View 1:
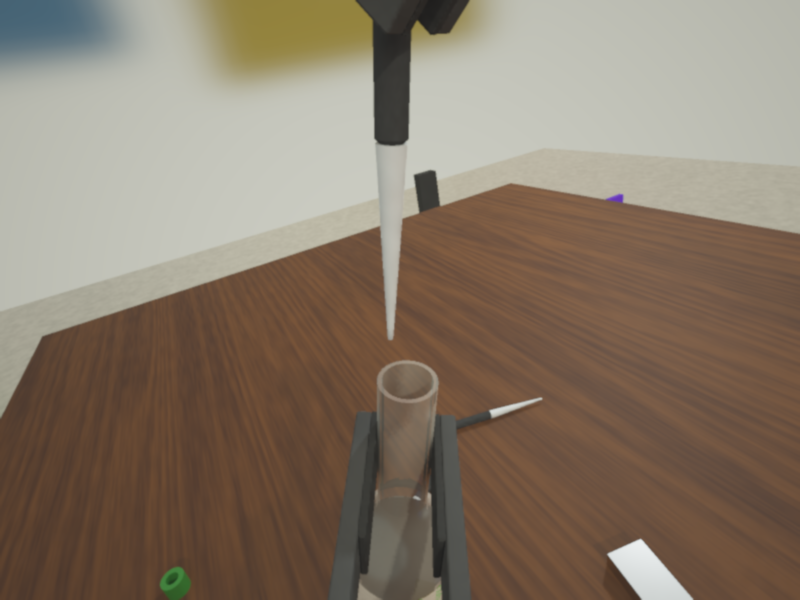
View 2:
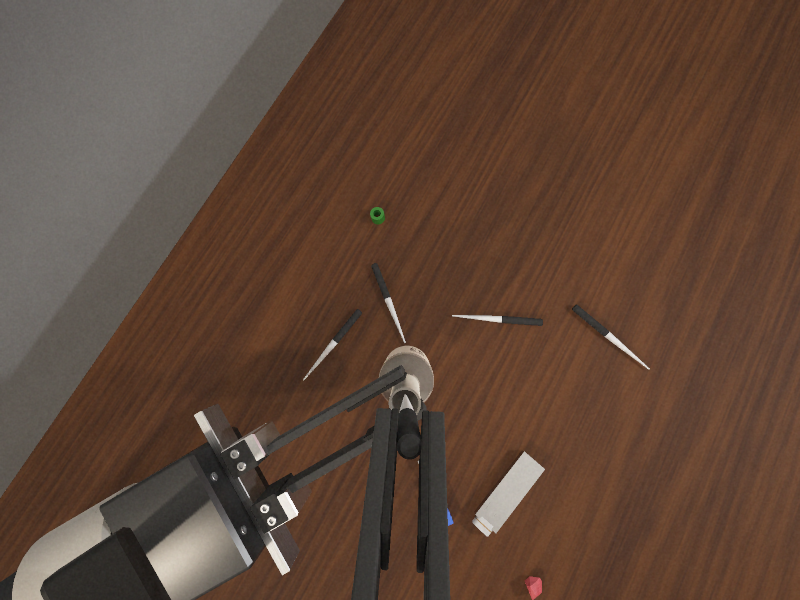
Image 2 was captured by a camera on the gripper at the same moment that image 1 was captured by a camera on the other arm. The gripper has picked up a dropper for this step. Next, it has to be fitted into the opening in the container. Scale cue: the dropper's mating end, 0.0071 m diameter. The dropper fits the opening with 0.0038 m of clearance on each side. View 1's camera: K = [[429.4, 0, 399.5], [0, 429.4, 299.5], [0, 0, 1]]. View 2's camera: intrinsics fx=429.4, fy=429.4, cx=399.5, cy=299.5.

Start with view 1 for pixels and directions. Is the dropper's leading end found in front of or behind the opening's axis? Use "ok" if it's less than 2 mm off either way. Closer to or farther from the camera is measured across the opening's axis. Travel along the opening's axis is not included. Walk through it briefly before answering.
Tip at (390, 338), opening at (407, 380)
Gap along the axis ≈ 11.8 mm
Pushed straight in, it lands at (389, 371)
Its miss has a component of 8.9 px away from the viewer
Scale that way ≈ 2.37 px/mm
Offset = 8.9 / 2.37 = 3.8 mm
So: behind
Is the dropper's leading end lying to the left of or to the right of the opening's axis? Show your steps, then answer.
Tip at (390, 338), opening at (407, 380)
Gap along the axis ≈ 11.8 mm
Pushed straight in, it lands at (389, 371)
Its miss has a component of 18.0 px to the left
Scale that way ≈ 3.49 px/mm
Offset = 18.0 / 3.49 = 5.2 mm
So: left
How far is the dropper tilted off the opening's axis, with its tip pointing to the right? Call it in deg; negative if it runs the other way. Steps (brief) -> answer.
Tip at (390, 338)
50 mm back along its center line: (391, 149)
If it were straight, that would be at (393, 151)
The difference has a component of 2.1 px to the left
At about 4.63 px/mm, that's 2.1 / 4.63 = 0.5 mm
Its back end leans asin(0.5 / 50) = 1° that way, so its tip points to the right
So: 1
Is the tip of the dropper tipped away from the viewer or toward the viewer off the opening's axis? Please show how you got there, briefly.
If it were straight, the dropper would be seen about 53° from end-on
It's seen about 55° from end-on
Its back end leans 55 - 53 = 2° away from the viewer, so its tip points toward the viewer
So: toward
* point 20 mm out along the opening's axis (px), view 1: (410, 322)
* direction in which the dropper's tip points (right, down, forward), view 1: [-0.02, 0.87, 0.50]
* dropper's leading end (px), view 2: (405, 395)
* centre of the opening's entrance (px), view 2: (404, 403)
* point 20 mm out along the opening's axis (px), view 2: (404, 412)
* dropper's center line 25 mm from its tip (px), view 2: (406, 404)
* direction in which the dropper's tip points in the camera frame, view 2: [0.00, 0.06, 1.00]
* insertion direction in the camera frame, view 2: [0.02, 0.04, 1.00]
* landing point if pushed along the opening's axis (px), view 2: (405, 391)
